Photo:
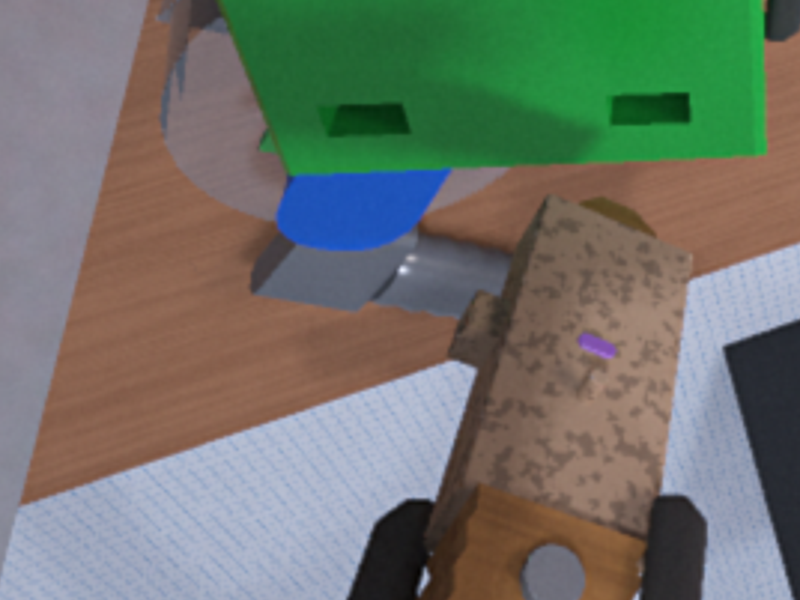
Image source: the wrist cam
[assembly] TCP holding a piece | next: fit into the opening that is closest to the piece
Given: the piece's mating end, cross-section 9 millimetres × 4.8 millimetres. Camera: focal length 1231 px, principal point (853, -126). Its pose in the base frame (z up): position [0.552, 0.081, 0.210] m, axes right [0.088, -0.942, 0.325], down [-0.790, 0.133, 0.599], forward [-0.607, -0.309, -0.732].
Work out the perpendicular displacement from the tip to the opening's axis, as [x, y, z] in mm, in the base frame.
[3.7, -3.1, 0.8]
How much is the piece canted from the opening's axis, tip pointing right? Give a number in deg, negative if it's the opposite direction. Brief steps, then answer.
Tip at (614, 210)
30 mm back along its center line: (561, 441)
If it were straight, that would be at (587, 487)
The difference has a component of 28.3 px left
At about 11.56 px/mm, that's 28.3 / 11.56 = 2.4 mm
Its back end leans asin(2.4 / 30) = 5° that way, so its tip points right
=> 5
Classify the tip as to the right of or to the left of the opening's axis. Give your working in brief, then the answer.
Tip at (614, 210), opening at (649, 109)
Gap along the axis ≈ 11.1 mm
Pushed straight in, it lands at (621, 130)
Its miss has a component of 25.6 px left
Scale that way ≈ 8.8 px/mm
Offset = 25.6 / 8.8 = 2.9 mm
=> left
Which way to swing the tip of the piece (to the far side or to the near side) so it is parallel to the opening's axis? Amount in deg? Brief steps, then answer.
If it were straight, the piece would be seen about 53° from end-on
It's seen about 41° from end-on
Its back end leans 53 - 41 = 12° to the near side, so its tip points to the far side
=> near side, 12°
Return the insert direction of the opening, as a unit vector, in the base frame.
[0.00, -0.26, -0.97]
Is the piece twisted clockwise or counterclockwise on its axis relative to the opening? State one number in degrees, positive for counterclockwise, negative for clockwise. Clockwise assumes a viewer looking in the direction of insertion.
-30
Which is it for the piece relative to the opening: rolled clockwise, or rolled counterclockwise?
clockwise
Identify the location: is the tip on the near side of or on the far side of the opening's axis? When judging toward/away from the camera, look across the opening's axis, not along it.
far side
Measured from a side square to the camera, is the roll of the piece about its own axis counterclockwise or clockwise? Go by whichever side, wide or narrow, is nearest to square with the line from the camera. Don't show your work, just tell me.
clockwise
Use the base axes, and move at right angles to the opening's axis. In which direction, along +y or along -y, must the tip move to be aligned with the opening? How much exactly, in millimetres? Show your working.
Move right ≈ 2.9 mm, along [-0.08, -0.96, 0.25]
Move to the far side ≈ -3.9 mm, along [-1.00, 0.07, -0.02]
y: 2.9 × -0.96 + -3.9 × 0.07 = -3.1 mm
=> -y, 3.1 mm
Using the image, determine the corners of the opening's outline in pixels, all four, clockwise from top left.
(605, 95), (689, 92), (691, 123), (609, 126)
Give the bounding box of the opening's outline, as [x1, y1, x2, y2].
[605, 92, 691, 126]
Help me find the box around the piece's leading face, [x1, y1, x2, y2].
[592, 196, 635, 224]
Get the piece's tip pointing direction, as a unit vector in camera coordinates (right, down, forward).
[-0.03, -0.42, 0.91]
